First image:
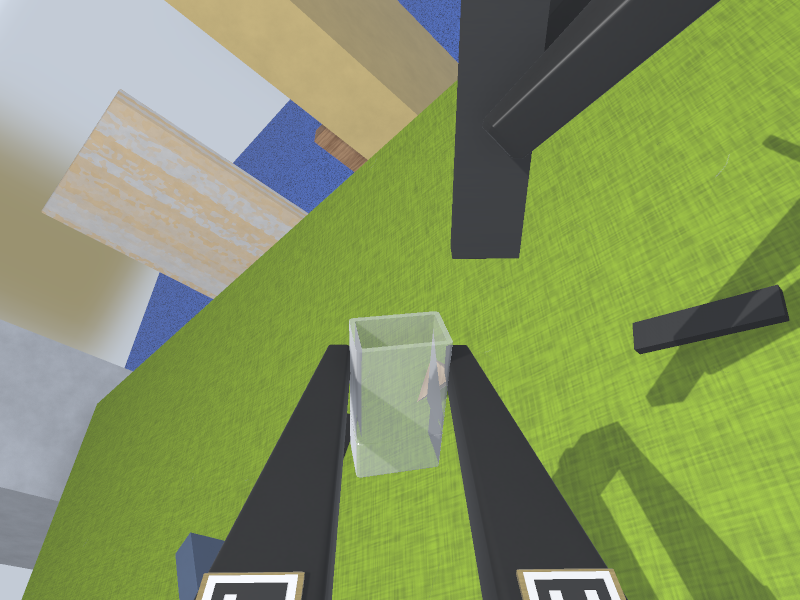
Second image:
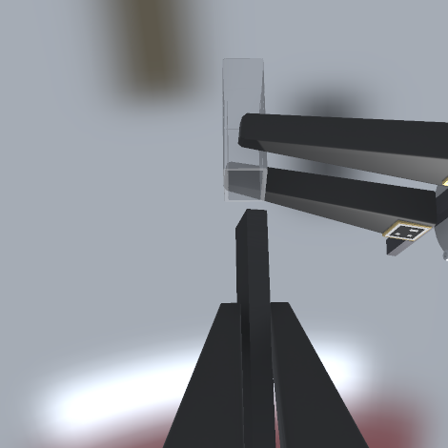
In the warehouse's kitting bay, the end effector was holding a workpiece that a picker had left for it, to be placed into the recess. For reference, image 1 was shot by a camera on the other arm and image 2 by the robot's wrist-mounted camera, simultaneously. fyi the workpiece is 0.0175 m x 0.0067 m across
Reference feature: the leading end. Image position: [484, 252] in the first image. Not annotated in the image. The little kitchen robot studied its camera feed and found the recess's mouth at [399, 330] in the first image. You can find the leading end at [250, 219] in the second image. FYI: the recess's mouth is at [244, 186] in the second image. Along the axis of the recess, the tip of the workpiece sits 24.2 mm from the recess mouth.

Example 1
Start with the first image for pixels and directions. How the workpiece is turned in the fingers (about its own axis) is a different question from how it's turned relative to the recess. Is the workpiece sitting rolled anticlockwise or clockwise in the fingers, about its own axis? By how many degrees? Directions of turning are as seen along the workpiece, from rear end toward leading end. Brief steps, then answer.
Across its leading end, its midline runs from [451, 253] to [516, 252]
Square in the fingers, that would run from [452, 256] to [514, 249]
So it's rolled about 12° clockwise
=> clockwise, 12 deg

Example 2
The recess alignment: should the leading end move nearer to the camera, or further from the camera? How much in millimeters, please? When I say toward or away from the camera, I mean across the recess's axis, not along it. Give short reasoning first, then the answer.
The first image: leading end at [484, 252], recess at [399, 330]
The second image: leading end at [250, 219], recess at [244, 186]
Let g be the gap along the axis, d the offset away from the first image's camera, and s the offset to the right in the first image
s ≈ 21.1 mm
In the first image it looks 22.0 mm out along the axis: 0.81 g + 0.58 d - 0.05 s = 22.0
In the second image it looks 1.7 mm across the axis (right is positive): -0.94 d + 0.33 s = 1.7
Solving: g = 24.5 mm, d = 5.6 mm
=> nearer, 5.6 mm

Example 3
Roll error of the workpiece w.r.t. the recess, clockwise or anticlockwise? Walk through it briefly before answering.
Across its leading end, its midline runs from [451, 253] to [516, 252]
Matched to the recess, that would run from [452, 256] to [514, 249]
So it's rolled about 12° clockwise
=> clockwise

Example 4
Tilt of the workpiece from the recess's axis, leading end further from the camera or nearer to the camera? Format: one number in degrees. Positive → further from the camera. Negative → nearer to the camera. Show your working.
If it were straight, the workpiece would be seen about 63° from end-on
It's seen about 61° from end-on
Its rear end leans 63 - 61 = 2° nearer to the camera, so its leading end points further from the camera
=> +2

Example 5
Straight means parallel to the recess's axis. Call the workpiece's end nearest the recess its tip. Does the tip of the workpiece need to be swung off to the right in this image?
No.

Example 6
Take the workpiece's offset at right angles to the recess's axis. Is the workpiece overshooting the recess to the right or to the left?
right
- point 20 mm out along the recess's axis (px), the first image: [402, 269]
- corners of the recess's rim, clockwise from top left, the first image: [354, 321], [434, 314], [446, 340], [361, 348]
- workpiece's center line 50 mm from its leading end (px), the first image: [500, 51]
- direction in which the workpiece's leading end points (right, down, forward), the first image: [0.01, 0.83, 0.55]
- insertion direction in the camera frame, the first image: [-0.04, 0.84, 0.54]
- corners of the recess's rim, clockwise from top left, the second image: [227, 170], [263, 170], [260, 199], [228, 200]
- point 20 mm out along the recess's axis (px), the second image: [245, 233]
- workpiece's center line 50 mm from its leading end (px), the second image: [254, 370]
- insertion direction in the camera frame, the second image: [-0.02, -0.93, 0.35]
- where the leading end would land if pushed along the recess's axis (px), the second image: [249, 156]
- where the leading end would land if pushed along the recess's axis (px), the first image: [473, 326]
